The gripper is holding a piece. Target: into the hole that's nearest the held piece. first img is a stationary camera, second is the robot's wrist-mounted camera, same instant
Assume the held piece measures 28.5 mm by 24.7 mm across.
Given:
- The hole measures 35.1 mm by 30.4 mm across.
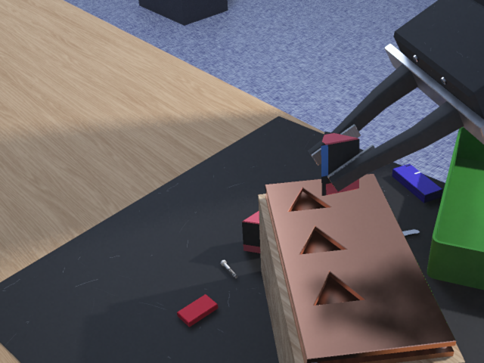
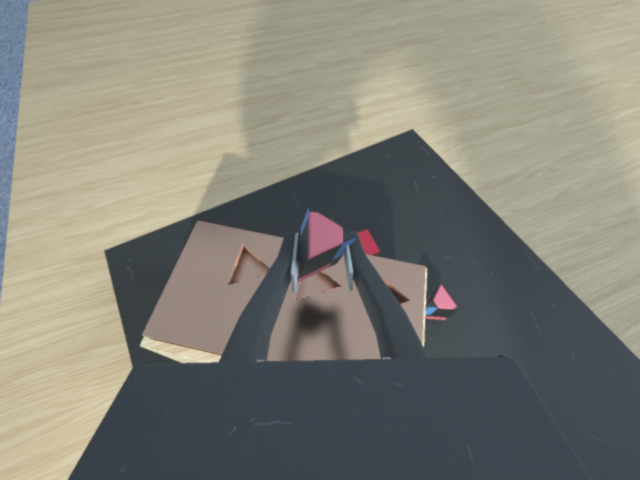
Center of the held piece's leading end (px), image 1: [335, 188]
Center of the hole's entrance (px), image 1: [320, 242]
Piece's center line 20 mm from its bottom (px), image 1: [335, 162]
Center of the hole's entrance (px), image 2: [314, 280]
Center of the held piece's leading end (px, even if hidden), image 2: [309, 262]
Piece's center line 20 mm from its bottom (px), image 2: [317, 248]
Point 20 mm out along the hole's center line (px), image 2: [314, 269]
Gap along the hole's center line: 50 mm
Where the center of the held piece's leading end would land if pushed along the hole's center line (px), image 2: [309, 291]
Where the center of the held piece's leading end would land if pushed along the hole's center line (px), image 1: [332, 242]

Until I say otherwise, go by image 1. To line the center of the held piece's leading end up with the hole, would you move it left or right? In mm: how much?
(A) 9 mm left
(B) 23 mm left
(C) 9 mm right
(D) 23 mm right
A

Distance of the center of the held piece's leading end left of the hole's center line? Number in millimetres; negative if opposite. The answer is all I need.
-9

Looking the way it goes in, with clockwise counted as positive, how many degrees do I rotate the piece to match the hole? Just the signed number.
+12.8

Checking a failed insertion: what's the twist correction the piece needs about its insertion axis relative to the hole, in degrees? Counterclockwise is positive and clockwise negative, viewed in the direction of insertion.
-12.8°

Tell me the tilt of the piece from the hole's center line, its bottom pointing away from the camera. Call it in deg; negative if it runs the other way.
-11.5
